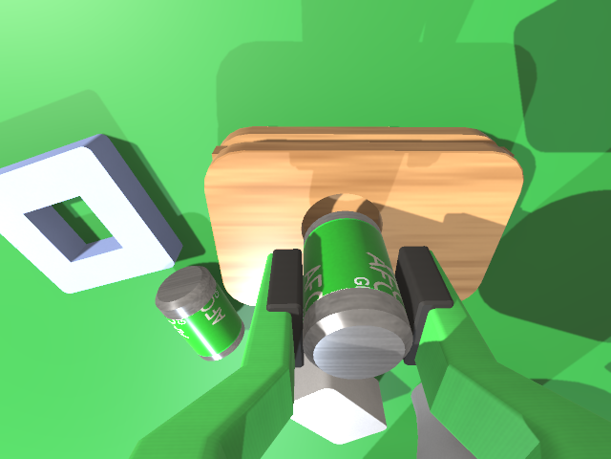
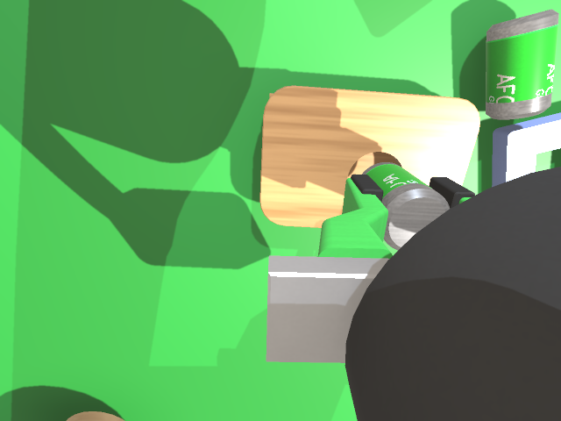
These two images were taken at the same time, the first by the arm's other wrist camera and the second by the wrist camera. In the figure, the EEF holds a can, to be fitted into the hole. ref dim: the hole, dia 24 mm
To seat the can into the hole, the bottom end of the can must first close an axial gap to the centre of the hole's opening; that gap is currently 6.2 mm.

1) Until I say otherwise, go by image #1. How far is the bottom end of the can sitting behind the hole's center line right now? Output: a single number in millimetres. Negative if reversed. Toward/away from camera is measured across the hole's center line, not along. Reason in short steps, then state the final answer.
Image #1: leading end at (342, 239), hole at (341, 228)
Image #2: leading end at (380, 186), hole at (375, 179)
Let g be the gap along the axis, d the offset away from image #1's camera, and s the offset to the right in image #1
s ≈ -0.4 mm
In image #1 it looks 2.9 mm out along the axis: 0.6 g + 0.8 d = 2.9
In image #2 it looks 3.5 mm out along the axis: 0.42 g - 0.7 d - 0.59 s = 3.5
Solving: g = 6.1 mm, d = -1.0 mm
So: -1.0
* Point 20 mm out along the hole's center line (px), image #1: (349, 277)
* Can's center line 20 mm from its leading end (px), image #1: (349, 293)
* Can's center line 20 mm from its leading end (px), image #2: (398, 205)
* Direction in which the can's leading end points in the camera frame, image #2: [-0.02, -0.38, 0.92]
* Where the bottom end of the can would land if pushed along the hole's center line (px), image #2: (376, 182)
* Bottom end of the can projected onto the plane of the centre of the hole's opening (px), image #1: (340, 226)
